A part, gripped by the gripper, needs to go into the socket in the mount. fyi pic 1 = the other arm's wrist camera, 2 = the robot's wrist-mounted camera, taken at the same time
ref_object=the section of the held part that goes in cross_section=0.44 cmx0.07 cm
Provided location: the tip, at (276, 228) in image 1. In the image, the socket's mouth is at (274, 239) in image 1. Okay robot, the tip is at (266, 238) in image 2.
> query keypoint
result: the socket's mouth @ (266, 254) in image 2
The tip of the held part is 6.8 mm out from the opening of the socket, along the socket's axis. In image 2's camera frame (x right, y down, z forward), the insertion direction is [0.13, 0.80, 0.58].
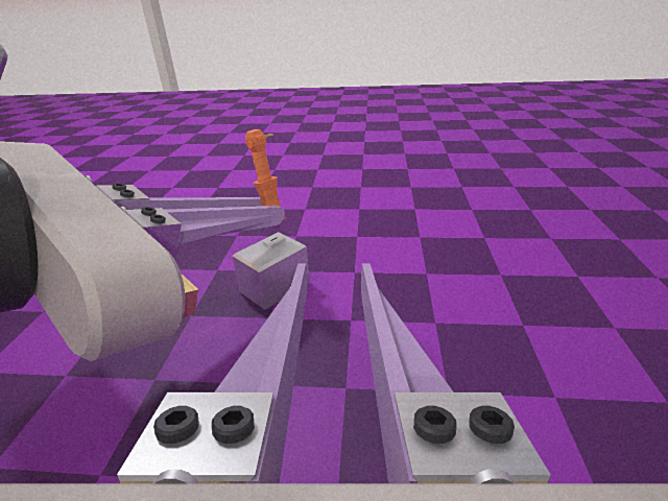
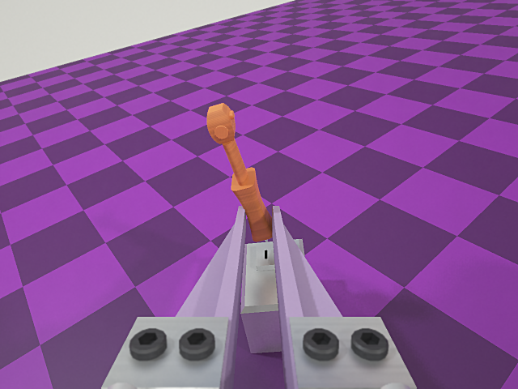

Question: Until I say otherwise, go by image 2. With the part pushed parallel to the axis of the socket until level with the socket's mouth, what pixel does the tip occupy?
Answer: (268, 250)

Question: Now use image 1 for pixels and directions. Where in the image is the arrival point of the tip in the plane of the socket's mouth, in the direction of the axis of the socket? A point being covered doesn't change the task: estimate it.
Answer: (277, 238)

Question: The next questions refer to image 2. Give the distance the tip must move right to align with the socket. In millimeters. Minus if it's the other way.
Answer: -1.3

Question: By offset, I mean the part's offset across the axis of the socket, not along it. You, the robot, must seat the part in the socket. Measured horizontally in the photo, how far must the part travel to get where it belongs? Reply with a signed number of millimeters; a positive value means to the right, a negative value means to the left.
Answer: -1.3 mm

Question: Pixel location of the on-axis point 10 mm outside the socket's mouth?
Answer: (263, 236)

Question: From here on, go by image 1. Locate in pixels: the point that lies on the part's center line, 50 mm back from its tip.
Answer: (257, 146)

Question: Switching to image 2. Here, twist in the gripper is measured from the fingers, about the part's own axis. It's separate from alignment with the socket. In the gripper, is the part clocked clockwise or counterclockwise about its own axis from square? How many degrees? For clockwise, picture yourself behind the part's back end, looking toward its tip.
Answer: Can't tell exactly from this view: somewhere between 15° clockwise and 16° counterclockwise. I'd look again from closer, or from another side.

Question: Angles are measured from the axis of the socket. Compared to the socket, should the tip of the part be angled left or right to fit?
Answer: Left.

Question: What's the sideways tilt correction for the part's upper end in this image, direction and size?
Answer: Right, 9°

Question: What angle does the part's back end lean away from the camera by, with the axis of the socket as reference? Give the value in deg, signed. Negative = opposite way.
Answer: 1

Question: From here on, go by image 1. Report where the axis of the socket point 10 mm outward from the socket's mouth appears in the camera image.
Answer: (272, 224)

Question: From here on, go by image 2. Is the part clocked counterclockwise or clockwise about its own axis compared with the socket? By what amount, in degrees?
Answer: Hard to tell from this view: probably between 24° clockwise and 7° counterclockwise. I'd look again from closer, or from another side.

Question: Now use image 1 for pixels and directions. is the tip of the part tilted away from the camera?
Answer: no

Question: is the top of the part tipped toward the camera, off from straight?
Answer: no
